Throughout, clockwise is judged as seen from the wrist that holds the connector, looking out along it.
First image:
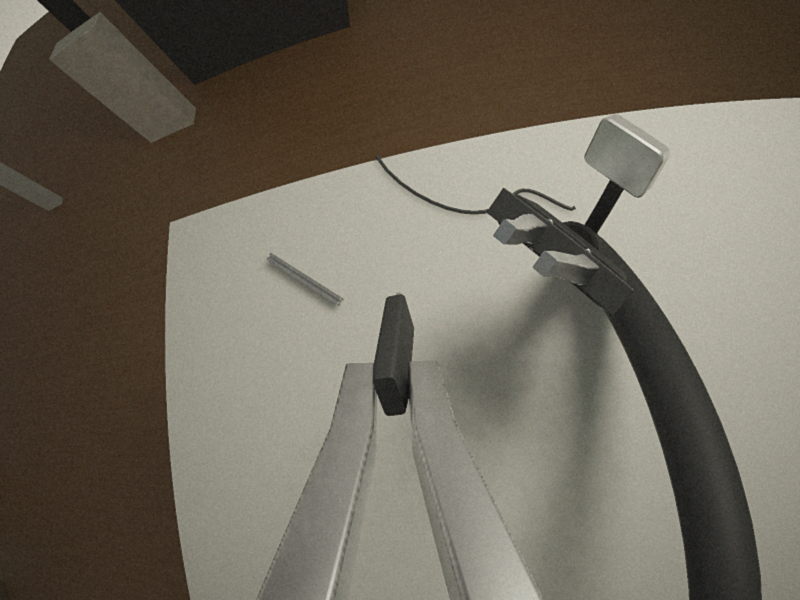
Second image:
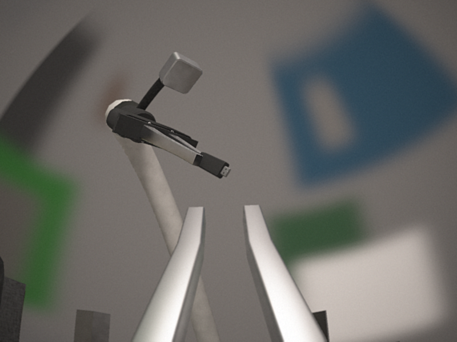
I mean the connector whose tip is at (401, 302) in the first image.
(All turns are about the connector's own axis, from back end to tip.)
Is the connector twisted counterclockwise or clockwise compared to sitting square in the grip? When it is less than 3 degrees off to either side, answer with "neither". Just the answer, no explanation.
Counterclockwise
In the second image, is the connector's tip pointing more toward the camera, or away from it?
Toward
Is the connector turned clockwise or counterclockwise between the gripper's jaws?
Counterclockwise
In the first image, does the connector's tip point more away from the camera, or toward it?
Away
